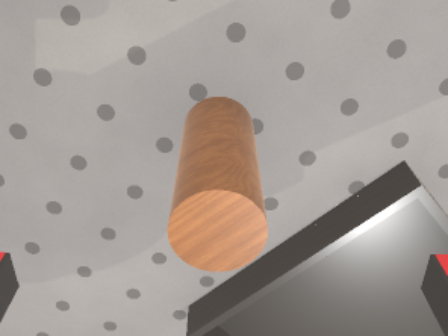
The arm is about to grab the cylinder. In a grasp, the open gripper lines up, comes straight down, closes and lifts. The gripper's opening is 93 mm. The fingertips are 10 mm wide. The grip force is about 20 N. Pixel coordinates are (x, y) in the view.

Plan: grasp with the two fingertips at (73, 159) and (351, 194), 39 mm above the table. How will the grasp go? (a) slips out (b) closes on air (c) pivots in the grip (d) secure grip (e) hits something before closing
d
